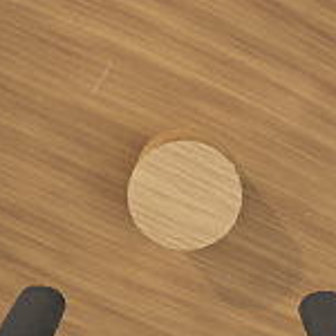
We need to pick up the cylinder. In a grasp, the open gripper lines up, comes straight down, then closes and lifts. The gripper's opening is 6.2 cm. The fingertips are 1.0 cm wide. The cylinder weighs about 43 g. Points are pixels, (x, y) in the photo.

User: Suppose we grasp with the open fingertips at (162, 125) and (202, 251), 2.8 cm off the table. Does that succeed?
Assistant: Yes.
